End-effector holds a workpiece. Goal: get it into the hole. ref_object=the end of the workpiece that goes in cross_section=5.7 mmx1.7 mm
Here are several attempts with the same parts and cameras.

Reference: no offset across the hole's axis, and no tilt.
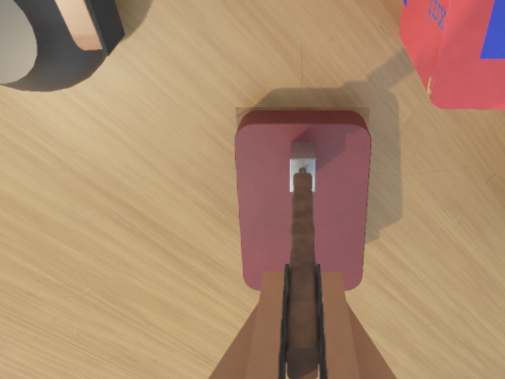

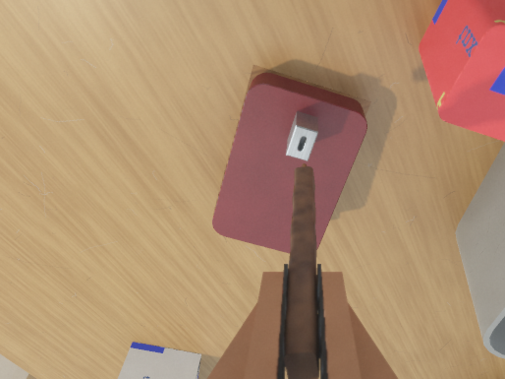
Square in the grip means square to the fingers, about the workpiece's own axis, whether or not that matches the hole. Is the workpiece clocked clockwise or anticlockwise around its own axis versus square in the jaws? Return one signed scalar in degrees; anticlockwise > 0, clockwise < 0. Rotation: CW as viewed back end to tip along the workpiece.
7

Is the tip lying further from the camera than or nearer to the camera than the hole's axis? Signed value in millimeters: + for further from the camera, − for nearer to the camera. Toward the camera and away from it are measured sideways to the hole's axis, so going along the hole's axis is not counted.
1

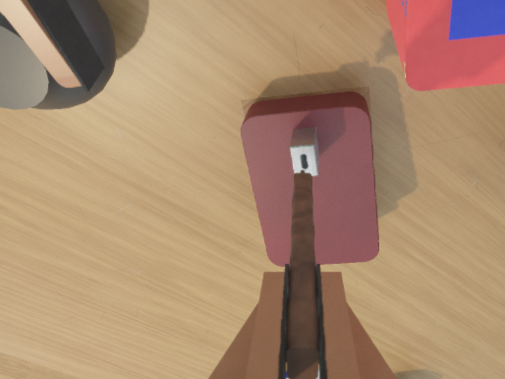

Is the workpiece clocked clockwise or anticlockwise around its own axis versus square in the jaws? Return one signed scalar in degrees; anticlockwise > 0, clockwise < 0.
0

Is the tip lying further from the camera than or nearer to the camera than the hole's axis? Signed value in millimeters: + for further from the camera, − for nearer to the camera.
0
